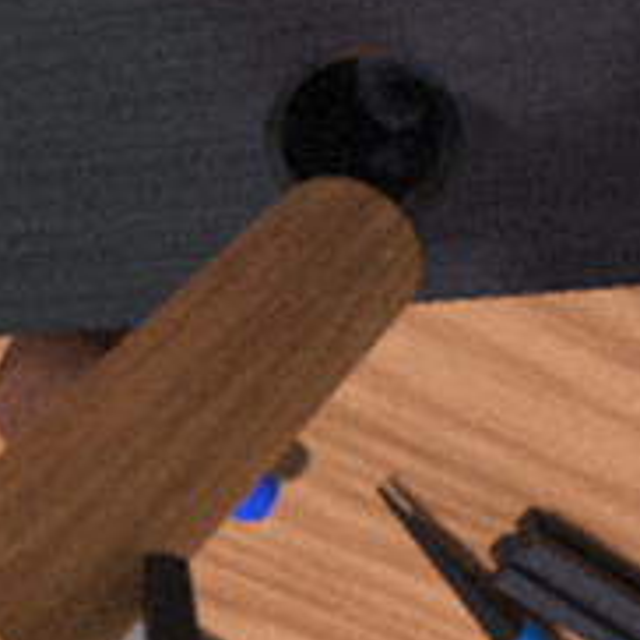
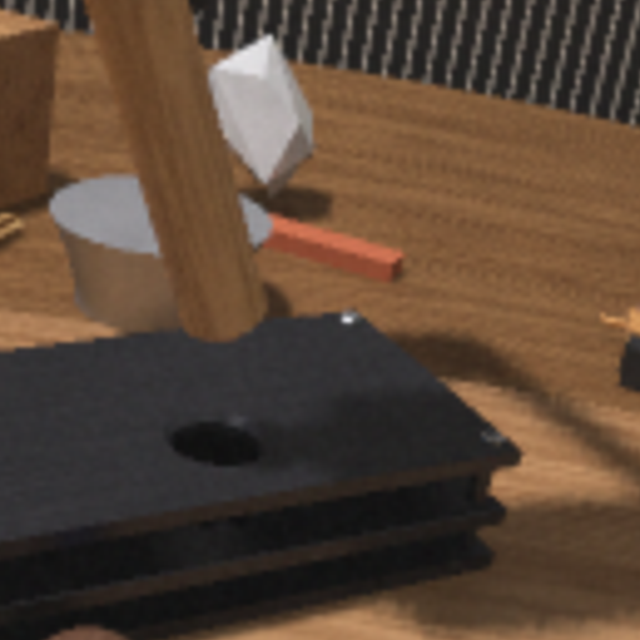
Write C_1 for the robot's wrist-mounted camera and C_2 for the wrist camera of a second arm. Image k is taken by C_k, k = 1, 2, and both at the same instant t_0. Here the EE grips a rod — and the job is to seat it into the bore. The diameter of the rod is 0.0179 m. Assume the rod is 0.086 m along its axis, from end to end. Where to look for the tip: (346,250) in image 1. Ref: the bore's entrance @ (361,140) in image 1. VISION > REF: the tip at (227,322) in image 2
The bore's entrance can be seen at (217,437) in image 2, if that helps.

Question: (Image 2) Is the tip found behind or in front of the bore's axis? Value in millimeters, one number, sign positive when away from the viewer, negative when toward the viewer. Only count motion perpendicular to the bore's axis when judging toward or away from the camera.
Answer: -1.7
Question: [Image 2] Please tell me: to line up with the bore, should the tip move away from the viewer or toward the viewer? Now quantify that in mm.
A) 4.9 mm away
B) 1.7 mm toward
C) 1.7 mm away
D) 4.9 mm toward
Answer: C
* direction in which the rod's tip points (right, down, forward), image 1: [0.51, -0.45, 0.73]
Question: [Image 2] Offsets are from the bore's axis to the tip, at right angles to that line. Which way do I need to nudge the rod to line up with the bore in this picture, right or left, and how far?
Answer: Right, 1.2 mm
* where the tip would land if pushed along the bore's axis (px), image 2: (211,440)
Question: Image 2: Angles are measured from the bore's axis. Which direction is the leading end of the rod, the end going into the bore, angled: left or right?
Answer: right
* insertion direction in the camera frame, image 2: [-0.15, 0.78, 0.60]
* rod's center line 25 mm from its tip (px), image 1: (253,346)
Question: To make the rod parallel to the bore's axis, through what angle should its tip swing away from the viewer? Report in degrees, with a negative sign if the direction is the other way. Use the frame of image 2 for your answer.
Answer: -7.4
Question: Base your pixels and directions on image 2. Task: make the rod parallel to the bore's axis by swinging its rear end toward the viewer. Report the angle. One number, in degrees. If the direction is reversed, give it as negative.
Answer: -7.4
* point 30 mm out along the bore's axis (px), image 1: (364,248)
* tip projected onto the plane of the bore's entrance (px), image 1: (346,148)
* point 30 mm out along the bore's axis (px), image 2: (234,311)
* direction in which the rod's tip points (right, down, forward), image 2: [0.20, 0.70, 0.69]
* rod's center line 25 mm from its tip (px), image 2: (197,217)
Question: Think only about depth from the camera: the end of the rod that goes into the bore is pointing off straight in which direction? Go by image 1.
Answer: Away from the camera
